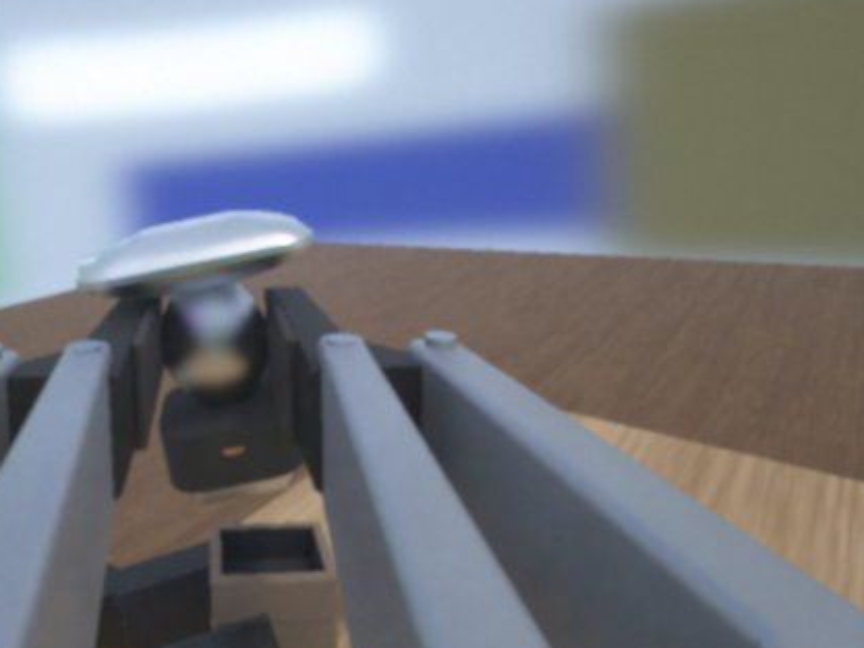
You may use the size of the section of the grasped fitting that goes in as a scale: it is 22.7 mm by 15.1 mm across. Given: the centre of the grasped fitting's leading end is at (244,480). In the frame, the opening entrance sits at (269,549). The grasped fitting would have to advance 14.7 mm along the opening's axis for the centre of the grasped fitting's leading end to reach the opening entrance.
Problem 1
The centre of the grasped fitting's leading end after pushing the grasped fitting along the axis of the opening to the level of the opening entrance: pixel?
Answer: (245,539)

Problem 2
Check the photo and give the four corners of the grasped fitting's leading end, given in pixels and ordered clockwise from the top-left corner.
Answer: (206,474), (279,459), (286,488), (205,504)

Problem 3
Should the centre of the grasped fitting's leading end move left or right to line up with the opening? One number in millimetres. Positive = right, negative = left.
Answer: +6

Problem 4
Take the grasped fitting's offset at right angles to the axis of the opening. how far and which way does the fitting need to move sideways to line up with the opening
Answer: 6 mm right

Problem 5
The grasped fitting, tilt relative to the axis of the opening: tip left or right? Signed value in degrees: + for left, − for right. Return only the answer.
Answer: -10

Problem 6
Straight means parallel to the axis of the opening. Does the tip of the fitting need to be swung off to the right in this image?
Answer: No.

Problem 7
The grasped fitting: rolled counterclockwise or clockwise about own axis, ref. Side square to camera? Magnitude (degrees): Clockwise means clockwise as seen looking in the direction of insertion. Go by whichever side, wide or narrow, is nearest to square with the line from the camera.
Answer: 3° clockwise

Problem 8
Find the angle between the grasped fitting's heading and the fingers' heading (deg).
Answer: 90

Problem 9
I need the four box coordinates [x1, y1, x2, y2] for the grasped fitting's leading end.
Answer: [205, 459, 286, 504]

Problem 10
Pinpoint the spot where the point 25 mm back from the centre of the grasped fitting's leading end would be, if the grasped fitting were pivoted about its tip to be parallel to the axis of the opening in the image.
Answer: (242,378)

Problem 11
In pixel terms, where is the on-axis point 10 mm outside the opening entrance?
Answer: (269,508)

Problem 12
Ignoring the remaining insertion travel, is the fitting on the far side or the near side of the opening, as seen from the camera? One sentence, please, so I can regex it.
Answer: It is on the far side.

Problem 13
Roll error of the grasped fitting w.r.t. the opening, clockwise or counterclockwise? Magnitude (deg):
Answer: 0°
